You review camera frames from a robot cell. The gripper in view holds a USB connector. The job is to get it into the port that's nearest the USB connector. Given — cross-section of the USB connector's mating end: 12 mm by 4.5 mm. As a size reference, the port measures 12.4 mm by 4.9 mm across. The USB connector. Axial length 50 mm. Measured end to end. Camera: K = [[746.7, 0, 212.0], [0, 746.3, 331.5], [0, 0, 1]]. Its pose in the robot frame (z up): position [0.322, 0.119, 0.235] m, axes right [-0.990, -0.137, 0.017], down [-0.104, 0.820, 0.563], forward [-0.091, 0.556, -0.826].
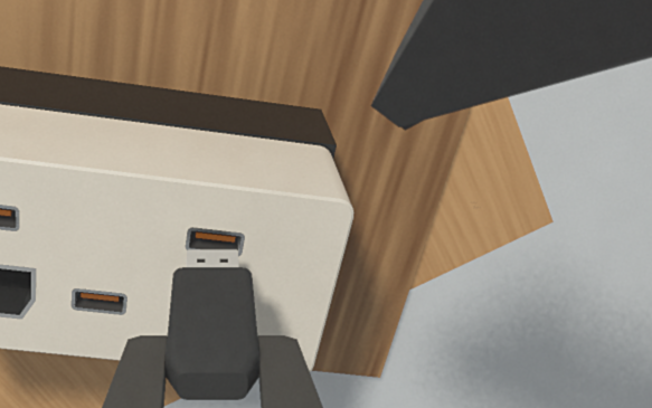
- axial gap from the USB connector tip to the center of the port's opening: 6.9 mm

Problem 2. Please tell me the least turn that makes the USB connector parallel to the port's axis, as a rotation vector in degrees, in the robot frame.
[-1, -1, 0]

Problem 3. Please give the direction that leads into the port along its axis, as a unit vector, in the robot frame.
[0.00, 0.00, -1.00]
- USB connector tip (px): (212, 257)

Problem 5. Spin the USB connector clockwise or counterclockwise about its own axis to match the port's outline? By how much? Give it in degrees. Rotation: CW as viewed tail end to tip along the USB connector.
clockwise, 8 deg

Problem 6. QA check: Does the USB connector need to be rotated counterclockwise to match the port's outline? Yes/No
No

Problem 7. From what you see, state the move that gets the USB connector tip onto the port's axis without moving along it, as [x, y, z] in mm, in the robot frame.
[-0.6, -0.7, 0.0]
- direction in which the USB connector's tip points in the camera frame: [0.00, -0.55, 0.84]
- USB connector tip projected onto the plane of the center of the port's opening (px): (212, 244)

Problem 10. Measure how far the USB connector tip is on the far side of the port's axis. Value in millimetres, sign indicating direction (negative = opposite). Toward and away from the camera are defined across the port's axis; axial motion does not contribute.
+0.6

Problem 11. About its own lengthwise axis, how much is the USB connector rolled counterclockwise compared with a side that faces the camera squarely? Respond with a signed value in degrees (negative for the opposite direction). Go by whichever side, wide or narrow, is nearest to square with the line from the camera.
0
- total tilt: 1 deg
